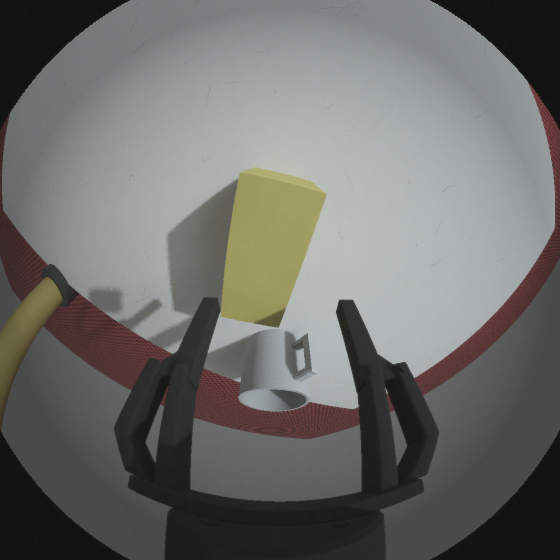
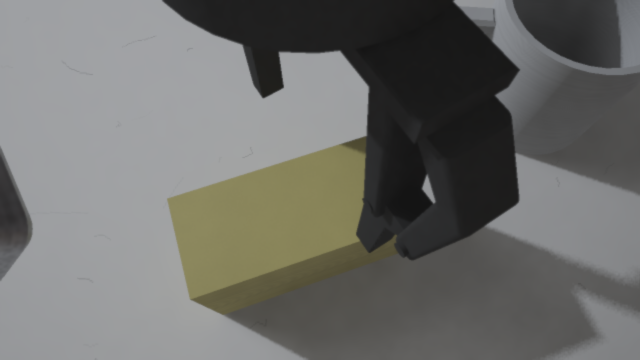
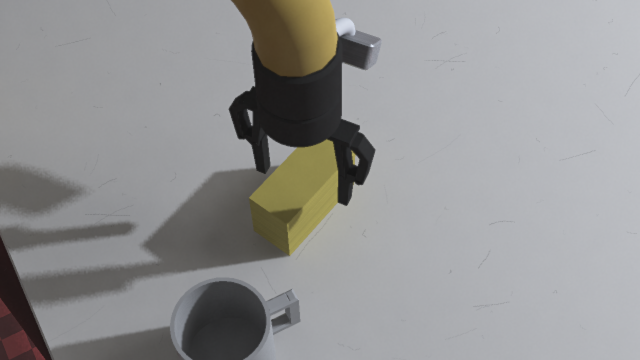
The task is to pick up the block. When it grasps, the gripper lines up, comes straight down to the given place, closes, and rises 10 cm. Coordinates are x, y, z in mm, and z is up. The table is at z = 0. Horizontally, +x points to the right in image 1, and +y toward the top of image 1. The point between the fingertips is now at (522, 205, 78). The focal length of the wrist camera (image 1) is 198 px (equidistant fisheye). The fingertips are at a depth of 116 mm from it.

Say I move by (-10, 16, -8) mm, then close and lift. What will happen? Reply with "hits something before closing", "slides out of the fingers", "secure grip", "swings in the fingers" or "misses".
misses

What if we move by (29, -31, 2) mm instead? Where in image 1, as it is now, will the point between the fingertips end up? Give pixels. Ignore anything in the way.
(320, 340)

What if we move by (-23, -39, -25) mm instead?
(250, 320)
